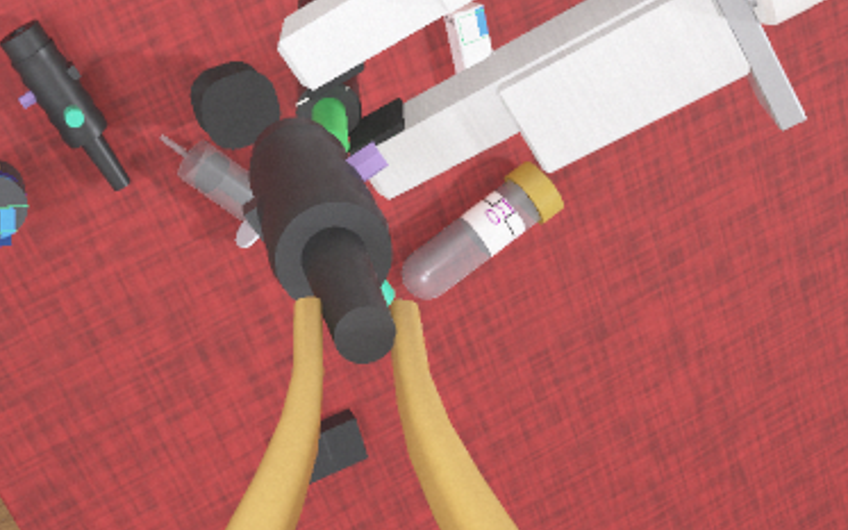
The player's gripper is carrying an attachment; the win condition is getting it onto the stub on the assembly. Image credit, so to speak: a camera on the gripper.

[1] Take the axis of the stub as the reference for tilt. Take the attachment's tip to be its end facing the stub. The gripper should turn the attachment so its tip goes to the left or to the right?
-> So the tip goes to the right.

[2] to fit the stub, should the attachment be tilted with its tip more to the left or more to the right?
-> right

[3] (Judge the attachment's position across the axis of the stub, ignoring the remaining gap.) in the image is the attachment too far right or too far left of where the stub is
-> too far left

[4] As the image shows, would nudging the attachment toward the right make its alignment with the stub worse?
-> No

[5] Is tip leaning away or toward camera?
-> away
